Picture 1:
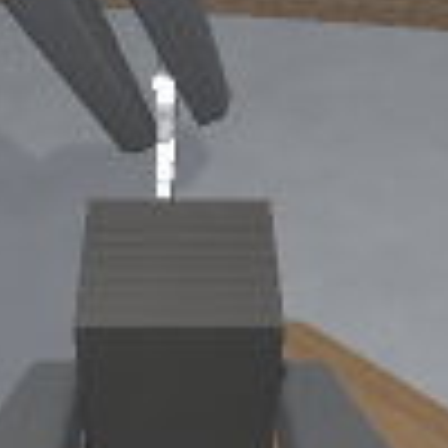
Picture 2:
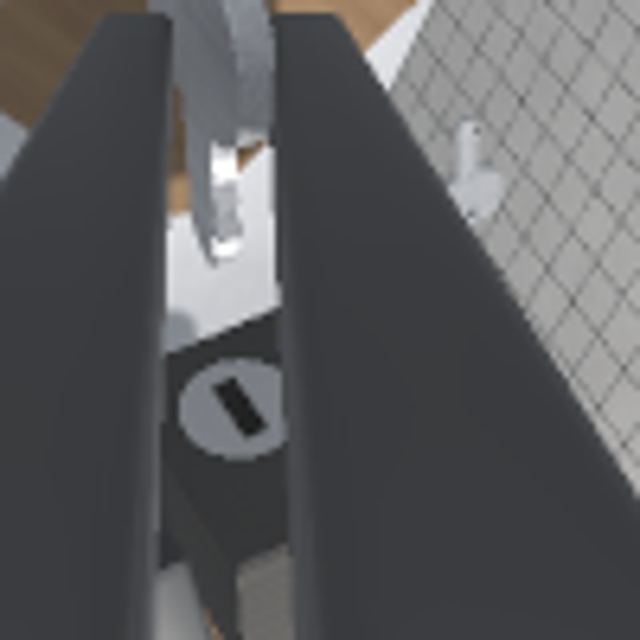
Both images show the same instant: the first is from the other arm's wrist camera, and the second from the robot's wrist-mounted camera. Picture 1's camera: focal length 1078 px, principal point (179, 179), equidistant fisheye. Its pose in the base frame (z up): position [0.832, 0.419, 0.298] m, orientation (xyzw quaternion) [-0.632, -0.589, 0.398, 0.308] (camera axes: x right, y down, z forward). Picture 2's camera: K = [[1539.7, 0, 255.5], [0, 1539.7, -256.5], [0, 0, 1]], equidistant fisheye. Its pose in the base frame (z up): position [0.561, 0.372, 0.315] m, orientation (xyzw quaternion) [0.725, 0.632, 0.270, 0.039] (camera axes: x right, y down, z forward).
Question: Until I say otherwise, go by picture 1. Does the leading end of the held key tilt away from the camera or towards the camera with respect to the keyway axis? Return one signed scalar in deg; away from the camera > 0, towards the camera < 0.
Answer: -0.8
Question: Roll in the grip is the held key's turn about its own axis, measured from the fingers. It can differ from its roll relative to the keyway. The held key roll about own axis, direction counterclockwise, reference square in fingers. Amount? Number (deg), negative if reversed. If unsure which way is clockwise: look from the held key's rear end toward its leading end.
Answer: +24.6
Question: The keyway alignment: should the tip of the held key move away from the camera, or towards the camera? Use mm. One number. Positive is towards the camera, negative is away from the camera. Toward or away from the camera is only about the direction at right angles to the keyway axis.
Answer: +1
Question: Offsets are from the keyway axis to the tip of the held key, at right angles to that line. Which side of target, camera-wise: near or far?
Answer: Far.
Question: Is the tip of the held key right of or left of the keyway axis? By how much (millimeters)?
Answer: Left, 1 mm
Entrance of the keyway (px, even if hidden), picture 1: (167, 302)
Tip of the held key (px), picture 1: (164, 203)
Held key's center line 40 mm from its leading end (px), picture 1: (169, 88)
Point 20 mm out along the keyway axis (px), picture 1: (168, 221)
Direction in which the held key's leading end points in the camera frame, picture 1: [-0.01, 0.56, -0.83]
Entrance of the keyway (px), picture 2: (239, 407)
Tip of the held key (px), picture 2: (218, 257)
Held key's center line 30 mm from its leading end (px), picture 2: (207, 40)
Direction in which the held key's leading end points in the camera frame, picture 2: [0.02, 0.87, 0.50]
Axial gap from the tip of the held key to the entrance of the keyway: 27 mm
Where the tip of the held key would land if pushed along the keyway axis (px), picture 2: (228, 402)
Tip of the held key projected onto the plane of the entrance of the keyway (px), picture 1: (162, 309)
